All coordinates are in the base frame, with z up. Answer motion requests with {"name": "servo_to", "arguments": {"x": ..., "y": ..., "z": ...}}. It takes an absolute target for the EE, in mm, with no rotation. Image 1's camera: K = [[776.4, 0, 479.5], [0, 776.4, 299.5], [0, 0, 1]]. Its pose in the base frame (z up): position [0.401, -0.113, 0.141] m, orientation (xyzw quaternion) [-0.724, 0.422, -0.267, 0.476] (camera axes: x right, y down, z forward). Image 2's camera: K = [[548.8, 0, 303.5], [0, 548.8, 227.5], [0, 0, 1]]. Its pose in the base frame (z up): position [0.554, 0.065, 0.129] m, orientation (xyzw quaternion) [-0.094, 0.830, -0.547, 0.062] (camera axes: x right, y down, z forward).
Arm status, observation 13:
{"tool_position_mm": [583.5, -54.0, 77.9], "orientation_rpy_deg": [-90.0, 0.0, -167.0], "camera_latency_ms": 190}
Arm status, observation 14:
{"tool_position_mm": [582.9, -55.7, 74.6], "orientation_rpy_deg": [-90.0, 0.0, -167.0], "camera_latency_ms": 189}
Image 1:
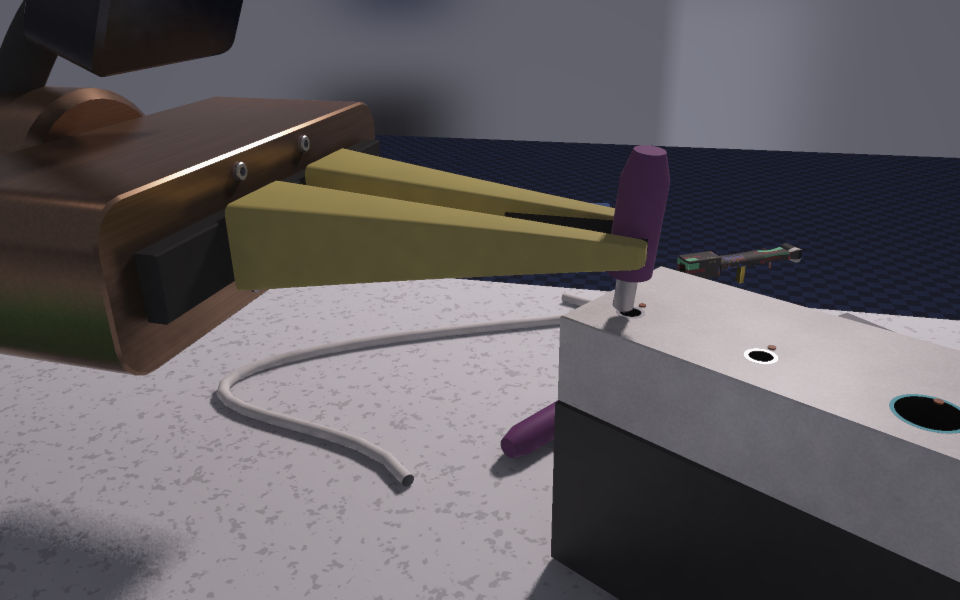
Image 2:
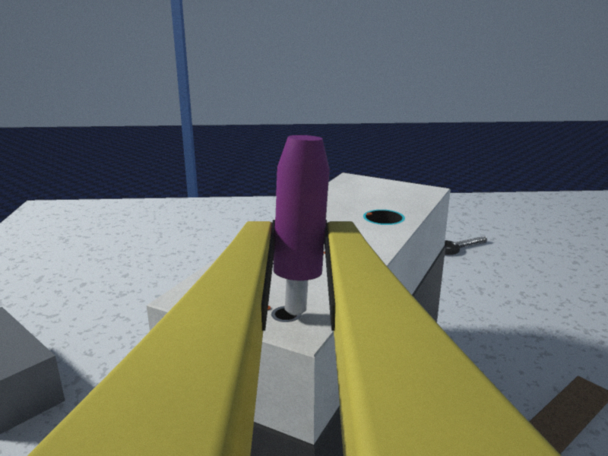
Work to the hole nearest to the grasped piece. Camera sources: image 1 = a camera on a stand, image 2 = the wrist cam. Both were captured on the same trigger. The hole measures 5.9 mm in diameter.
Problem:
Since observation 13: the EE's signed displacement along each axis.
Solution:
[-0.6, -1.7, -3.3]
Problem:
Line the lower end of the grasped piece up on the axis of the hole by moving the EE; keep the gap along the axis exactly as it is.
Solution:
{"name": "servo_to", "arguments": {"x": 585.7, "y": -57.1, "z": 74.6}}
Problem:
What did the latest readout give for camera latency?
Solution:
189 ms
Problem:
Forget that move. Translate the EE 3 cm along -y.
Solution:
{"name": "servo_to", "arguments": {"x": 582.9, "y": -85.7, "z": 74.6}}
